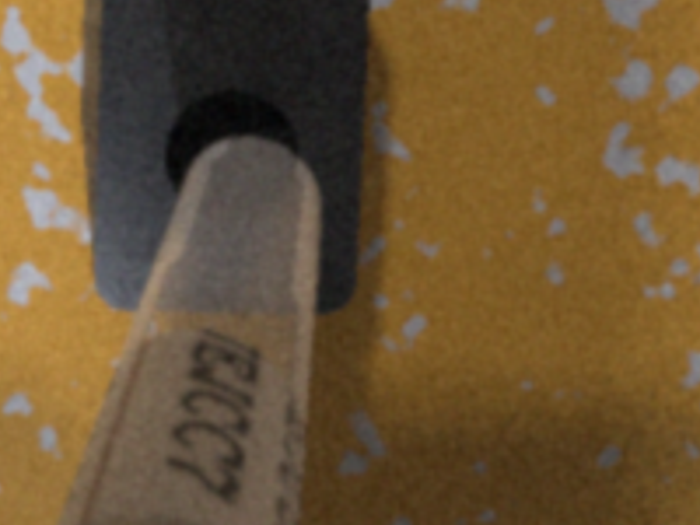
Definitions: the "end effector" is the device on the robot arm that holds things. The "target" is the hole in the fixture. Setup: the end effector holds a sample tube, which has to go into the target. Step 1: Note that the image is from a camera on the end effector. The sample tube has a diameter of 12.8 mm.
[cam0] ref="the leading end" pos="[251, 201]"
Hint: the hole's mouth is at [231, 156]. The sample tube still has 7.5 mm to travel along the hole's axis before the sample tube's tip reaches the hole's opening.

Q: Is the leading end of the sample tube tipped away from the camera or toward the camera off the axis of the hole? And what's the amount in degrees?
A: away, 9°
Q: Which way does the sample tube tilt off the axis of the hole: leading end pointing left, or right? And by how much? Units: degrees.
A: right, 11°
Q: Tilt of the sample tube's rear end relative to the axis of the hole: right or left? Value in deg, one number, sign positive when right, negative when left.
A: -11
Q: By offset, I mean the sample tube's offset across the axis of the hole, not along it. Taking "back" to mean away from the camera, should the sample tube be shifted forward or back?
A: forward
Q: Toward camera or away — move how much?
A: 1.5 mm toward the camera.
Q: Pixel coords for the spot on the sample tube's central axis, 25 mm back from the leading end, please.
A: [226, 316]
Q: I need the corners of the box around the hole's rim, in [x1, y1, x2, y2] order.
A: [164, 91, 299, 220]
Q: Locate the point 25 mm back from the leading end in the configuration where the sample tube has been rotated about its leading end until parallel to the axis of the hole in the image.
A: [303, 345]
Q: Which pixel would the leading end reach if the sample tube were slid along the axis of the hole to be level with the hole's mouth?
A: [240, 168]
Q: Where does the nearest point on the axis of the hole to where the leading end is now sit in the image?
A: [243, 188]
